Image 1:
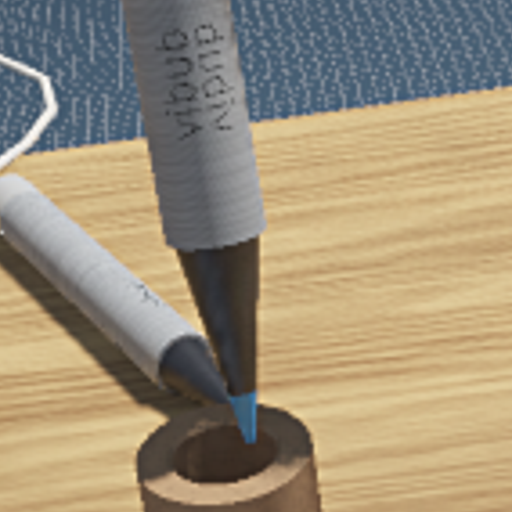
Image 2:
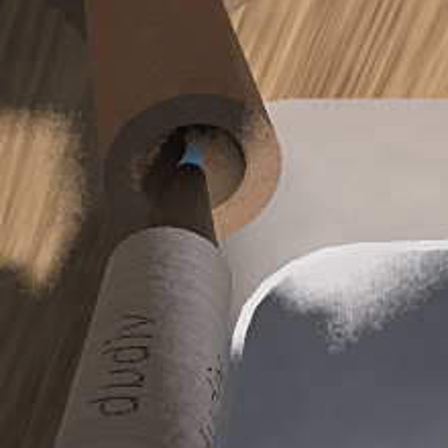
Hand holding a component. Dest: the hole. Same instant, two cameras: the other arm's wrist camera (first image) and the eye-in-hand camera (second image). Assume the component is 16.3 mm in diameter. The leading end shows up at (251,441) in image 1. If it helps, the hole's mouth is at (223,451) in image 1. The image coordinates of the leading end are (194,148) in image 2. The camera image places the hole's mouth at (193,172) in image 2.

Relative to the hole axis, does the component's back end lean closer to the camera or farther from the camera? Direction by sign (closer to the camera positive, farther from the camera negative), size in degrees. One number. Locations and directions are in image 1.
-13.3
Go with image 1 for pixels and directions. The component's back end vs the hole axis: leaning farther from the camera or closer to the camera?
Farther
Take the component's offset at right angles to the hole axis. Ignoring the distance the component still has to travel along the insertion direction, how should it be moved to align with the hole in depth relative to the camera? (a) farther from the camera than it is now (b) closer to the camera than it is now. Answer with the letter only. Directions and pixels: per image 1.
b
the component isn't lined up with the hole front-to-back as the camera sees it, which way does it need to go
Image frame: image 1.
forward, toward the camera
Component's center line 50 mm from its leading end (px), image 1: (199,141)
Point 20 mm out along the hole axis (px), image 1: (207,345)
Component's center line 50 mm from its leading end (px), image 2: (154,355)
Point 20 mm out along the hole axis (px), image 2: (211,248)
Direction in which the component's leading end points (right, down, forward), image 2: [0.18, -0.40, 0.90]
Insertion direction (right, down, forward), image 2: [-0.05, -0.44, 0.90]
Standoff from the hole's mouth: 0.3 mm
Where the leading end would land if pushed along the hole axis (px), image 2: (194,147)
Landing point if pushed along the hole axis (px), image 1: (251,443)
